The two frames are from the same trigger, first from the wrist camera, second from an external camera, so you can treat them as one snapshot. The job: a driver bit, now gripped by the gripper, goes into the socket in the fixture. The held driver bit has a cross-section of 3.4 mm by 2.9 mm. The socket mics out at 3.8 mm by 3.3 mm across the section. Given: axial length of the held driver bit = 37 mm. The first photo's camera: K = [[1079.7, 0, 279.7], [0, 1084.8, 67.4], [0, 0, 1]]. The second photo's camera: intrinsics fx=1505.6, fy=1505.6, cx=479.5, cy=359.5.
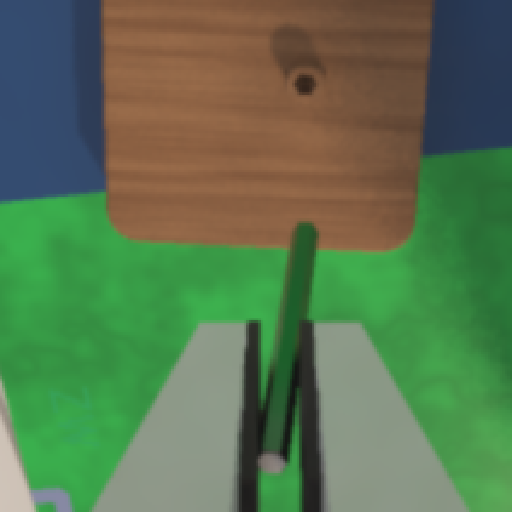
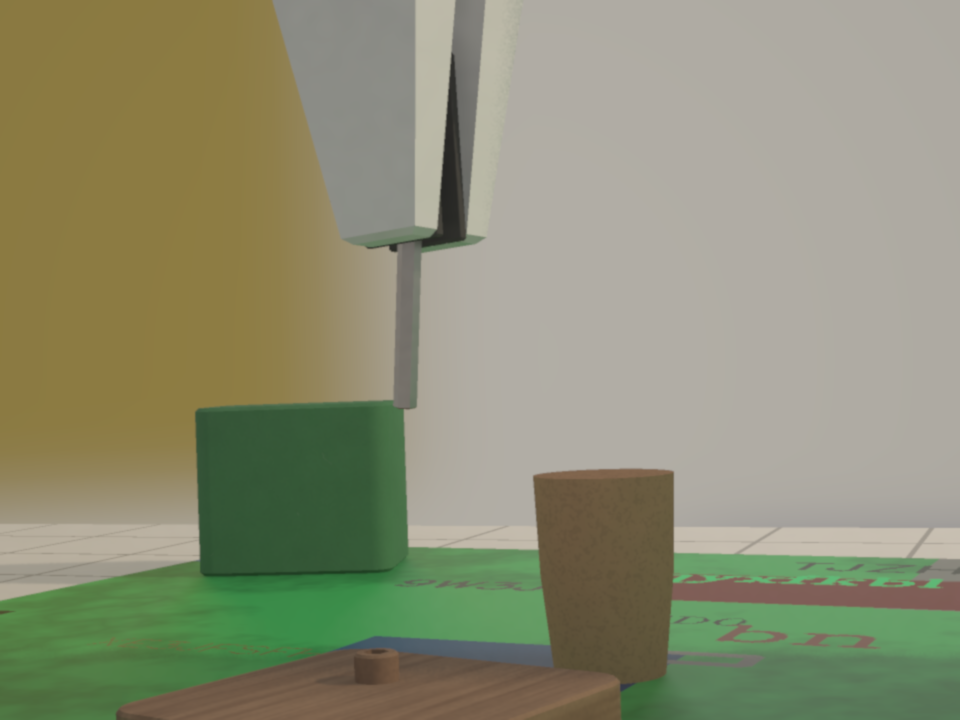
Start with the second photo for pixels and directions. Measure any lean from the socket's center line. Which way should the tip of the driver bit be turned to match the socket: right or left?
Right

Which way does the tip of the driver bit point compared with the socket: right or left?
Left

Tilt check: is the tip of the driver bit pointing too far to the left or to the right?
left

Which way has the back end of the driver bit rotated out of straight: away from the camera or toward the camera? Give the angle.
Toward the camera, 8°

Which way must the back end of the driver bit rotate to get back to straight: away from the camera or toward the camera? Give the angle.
Away from the camera, 8°

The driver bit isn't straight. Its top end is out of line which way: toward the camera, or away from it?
toward

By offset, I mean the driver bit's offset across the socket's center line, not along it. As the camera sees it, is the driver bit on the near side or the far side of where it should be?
the near side

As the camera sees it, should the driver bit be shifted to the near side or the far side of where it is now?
the far side

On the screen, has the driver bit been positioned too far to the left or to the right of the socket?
It has been positioned too far to the right.

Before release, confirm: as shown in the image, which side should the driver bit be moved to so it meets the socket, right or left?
Left
